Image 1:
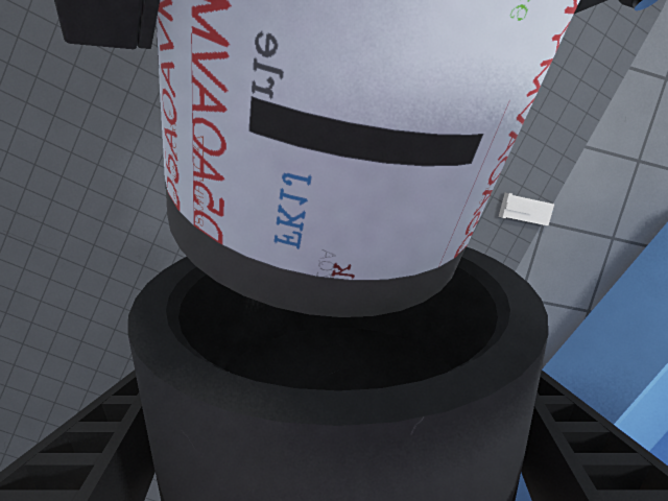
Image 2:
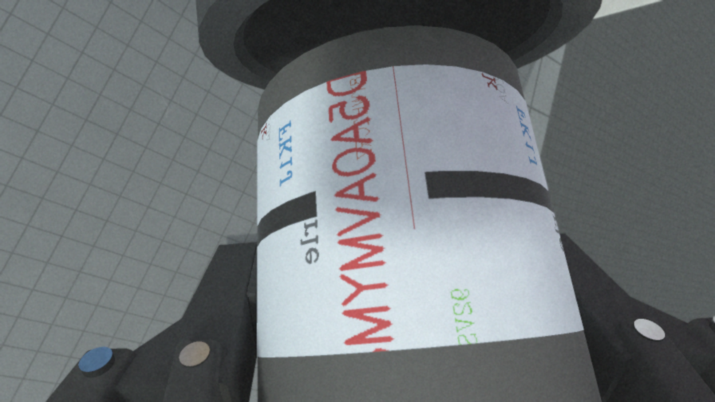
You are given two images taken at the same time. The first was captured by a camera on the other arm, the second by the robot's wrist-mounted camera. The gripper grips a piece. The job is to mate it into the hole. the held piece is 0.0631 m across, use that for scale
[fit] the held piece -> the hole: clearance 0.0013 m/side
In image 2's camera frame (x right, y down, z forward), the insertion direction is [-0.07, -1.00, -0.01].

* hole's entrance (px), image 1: (338,283)
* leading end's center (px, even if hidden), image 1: (318,220)
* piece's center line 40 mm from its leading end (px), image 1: (356,24)
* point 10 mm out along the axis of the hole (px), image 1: (338,239)
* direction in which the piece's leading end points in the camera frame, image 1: [-0.19, 0.80, 0.58]
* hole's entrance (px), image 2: (392,52)
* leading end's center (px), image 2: (386,112)
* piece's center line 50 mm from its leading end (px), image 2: (410,318)
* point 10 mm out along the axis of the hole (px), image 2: (395,95)
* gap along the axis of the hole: 11.8 mm
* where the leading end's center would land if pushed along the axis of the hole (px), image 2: (383,66)
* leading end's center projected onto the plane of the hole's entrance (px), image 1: (319,268)

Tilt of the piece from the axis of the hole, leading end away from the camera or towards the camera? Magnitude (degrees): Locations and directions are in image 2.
away, 18.9°

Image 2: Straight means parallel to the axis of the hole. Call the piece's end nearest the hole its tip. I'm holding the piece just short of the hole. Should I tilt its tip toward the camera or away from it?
Toward the camera.

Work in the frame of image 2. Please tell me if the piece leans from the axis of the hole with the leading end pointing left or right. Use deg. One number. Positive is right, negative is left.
-2.8

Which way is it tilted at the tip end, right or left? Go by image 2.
left

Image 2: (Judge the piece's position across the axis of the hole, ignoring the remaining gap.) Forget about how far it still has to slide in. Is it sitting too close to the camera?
No

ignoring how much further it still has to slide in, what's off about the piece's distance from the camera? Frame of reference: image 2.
it's too far

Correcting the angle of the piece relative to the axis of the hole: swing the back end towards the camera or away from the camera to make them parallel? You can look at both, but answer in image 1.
away

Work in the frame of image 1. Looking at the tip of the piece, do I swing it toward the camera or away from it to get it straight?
Toward
